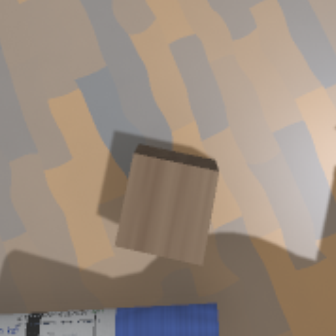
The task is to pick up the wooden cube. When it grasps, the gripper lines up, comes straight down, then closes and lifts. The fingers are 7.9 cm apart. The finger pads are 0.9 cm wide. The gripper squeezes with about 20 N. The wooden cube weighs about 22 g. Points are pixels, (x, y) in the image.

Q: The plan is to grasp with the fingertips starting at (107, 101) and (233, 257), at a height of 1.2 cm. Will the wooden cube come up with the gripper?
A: Yes
